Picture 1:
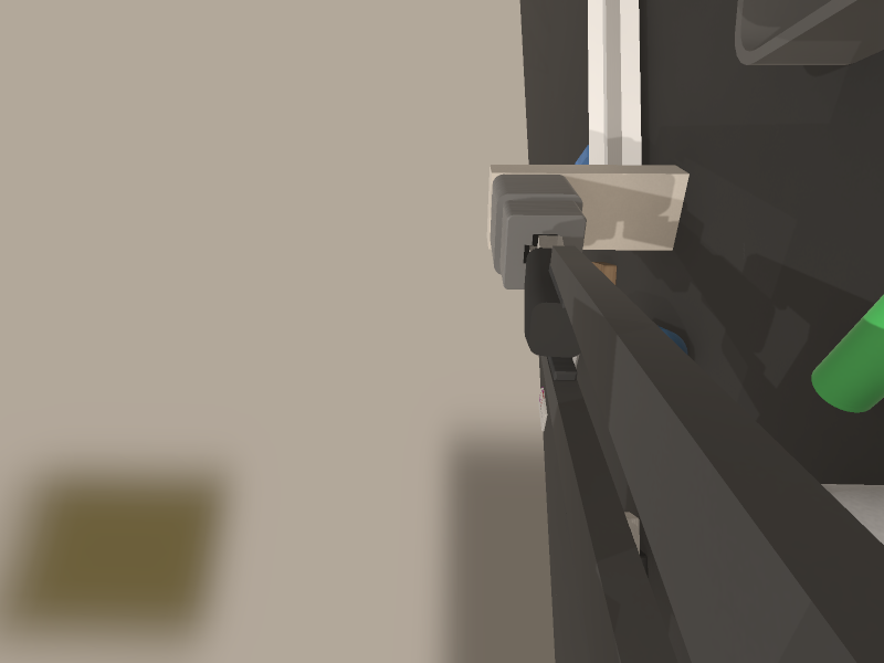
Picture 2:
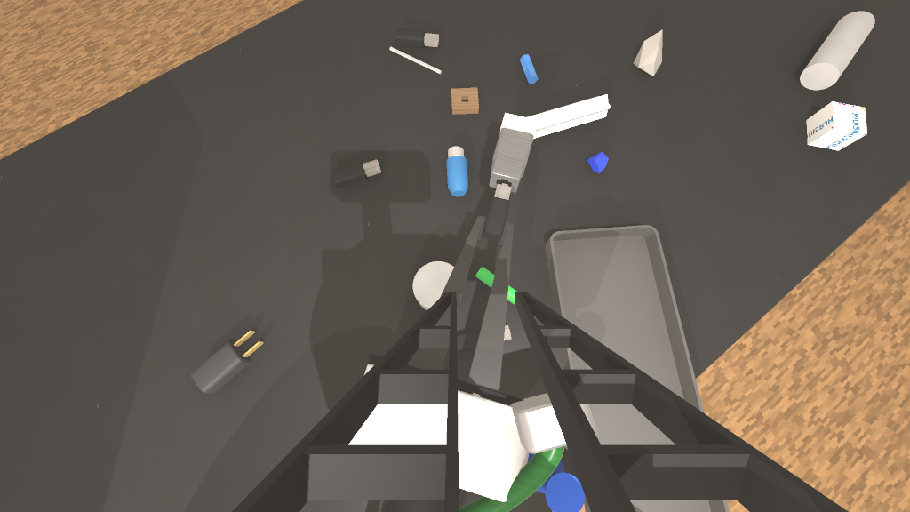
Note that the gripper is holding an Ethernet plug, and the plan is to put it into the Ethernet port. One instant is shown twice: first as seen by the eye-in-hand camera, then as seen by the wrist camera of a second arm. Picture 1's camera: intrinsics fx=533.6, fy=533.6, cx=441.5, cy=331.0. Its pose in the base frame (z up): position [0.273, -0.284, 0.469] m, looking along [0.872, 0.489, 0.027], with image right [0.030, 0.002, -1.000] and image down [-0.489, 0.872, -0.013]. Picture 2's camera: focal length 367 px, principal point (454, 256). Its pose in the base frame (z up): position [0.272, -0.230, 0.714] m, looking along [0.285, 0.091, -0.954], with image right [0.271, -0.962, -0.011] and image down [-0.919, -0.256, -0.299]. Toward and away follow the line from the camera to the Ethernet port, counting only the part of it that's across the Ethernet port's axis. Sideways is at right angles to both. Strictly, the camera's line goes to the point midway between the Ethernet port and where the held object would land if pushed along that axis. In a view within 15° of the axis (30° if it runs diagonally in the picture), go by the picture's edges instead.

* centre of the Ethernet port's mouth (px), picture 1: (543, 254)
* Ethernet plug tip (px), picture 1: (548, 254)
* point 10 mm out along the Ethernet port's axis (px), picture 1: (548, 267)
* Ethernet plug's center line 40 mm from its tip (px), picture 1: (555, 316)
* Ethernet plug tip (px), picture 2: (504, 187)
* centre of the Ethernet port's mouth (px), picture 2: (503, 183)
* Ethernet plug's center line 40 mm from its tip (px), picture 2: (493, 229)
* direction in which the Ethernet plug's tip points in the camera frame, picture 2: [0.26, -0.89, 0.38]
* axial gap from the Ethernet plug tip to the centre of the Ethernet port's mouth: 3.2 mm
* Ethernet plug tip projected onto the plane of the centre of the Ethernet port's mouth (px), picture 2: (505, 184)
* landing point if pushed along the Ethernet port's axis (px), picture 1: (546, 250)

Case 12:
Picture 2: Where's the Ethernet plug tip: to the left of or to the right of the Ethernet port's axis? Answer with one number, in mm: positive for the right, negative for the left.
1.2

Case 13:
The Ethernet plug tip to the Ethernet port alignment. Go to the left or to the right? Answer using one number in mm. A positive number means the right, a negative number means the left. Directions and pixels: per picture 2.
-1.2

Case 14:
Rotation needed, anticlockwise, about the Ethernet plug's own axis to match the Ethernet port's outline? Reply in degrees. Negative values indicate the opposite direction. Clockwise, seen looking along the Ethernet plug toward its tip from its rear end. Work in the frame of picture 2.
0

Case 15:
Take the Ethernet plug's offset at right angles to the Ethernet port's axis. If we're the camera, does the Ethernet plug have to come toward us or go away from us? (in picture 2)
toward us

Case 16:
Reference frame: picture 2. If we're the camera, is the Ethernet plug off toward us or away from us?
away from us

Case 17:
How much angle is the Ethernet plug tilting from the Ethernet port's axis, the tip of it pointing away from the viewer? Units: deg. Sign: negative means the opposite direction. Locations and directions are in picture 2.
6

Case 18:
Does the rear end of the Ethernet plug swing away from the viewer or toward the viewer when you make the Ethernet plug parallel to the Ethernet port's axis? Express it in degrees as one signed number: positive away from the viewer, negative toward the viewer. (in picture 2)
6

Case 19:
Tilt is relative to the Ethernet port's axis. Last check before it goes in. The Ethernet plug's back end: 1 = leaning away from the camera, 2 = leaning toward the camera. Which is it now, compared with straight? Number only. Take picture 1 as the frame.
2
